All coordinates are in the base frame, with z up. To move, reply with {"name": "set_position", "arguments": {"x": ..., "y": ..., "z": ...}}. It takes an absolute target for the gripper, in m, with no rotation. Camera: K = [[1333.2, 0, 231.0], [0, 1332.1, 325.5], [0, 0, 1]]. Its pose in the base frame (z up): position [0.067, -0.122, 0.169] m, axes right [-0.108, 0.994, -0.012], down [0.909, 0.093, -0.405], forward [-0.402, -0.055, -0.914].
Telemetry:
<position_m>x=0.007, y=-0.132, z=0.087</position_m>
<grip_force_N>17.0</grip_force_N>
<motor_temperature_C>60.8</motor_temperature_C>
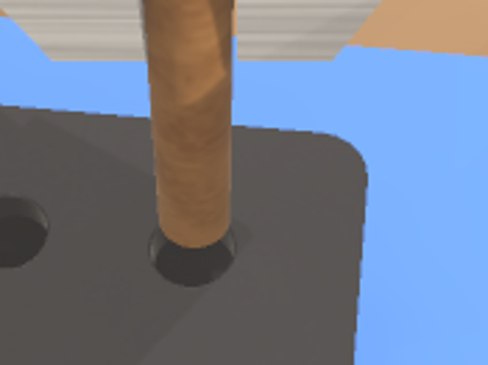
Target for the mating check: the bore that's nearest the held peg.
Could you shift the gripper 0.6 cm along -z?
{"name": "set_position", "arguments": {"x": 0.007, "y": -0.132, "z": 0.081}}

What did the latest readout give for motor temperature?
60.8 C

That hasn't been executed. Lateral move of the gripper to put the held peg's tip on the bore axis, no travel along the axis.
{"name": "set_position", "arguments": {"x": 0.005, "y": -0.133, "z": 0.087}}
